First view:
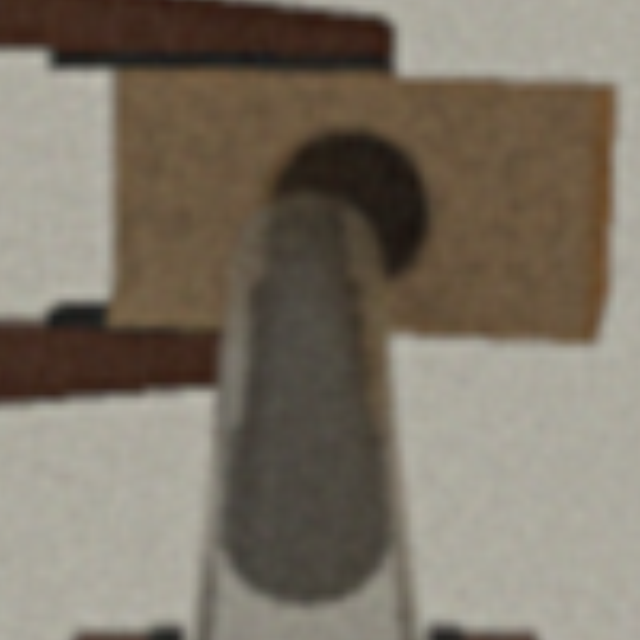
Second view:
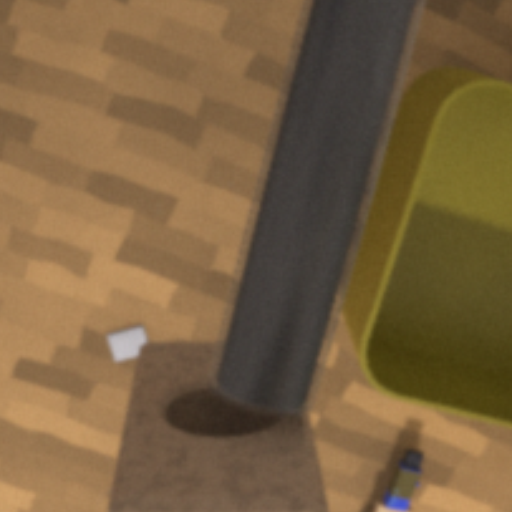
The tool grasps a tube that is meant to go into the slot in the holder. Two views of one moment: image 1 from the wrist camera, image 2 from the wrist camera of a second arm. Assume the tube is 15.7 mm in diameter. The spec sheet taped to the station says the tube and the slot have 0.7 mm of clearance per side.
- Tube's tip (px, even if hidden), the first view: (306, 262)
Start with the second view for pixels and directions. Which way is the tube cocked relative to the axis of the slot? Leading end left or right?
Left
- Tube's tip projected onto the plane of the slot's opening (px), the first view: (311, 260)
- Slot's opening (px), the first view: (347, 211)
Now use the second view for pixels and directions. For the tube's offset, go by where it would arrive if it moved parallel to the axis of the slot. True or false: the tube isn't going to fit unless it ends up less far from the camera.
False
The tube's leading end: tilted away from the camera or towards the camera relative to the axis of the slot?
Towards
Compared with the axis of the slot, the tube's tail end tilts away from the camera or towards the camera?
Away
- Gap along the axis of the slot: 3 mm
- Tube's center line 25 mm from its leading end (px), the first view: (306, 347)
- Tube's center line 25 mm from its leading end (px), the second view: (303, 230)
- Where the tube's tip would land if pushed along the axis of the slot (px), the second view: (258, 417)
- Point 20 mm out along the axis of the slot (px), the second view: (221, 278)
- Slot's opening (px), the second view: (221, 405)
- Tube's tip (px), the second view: (259, 399)
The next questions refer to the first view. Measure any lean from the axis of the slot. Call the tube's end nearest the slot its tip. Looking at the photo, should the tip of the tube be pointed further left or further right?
It should be pointed further right.
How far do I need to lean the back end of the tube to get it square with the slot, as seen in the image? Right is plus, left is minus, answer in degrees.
-9°
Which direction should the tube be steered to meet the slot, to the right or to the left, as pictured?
It should be steered to the right.
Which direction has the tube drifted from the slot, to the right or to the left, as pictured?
It has drifted to the left.
